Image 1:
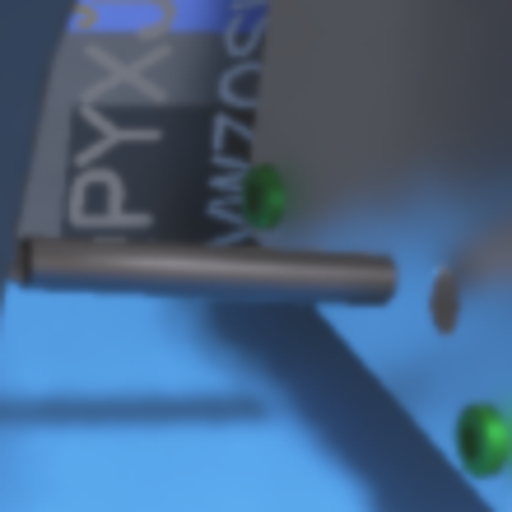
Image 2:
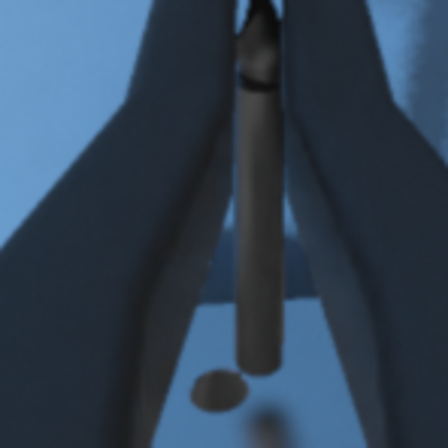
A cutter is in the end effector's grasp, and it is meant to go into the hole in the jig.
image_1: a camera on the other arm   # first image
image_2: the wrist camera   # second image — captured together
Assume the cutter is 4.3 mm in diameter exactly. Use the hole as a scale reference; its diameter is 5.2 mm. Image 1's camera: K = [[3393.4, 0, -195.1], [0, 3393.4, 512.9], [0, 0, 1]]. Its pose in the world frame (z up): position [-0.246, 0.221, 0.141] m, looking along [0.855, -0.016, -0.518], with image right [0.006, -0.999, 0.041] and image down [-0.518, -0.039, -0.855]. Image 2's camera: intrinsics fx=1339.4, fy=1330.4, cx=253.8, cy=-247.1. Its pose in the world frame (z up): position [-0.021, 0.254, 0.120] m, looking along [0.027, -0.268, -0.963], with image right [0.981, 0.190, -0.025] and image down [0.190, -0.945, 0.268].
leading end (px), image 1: x=389, y=280
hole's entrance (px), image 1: x=443, y=301
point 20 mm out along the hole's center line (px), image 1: x=206, y=325
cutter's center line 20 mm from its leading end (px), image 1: x=149, y=269
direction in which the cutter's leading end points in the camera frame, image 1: [0.97, 0.03, 0.23]
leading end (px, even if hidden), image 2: x=259, y=362
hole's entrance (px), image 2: x=219, y=390
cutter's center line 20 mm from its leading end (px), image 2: x=259, y=179
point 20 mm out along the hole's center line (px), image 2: x=195, y=196
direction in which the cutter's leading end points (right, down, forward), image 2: [0.00, 0.93, 0.37]
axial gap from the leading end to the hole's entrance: 2.9 mm
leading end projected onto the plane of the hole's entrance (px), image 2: x=262, y=389
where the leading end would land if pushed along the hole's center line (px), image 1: x=423, y=277
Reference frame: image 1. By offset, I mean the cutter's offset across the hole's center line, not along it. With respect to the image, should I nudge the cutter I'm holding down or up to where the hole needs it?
down
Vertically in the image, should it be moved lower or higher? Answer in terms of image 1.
Lower
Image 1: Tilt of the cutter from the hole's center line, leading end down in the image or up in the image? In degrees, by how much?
down, 8 deg
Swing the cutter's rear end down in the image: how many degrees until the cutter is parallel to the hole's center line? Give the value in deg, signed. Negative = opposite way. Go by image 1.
8
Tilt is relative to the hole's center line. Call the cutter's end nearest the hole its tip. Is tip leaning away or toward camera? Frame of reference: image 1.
toward
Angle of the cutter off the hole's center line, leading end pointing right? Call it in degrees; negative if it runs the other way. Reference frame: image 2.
-5
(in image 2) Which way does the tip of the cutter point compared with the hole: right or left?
Left
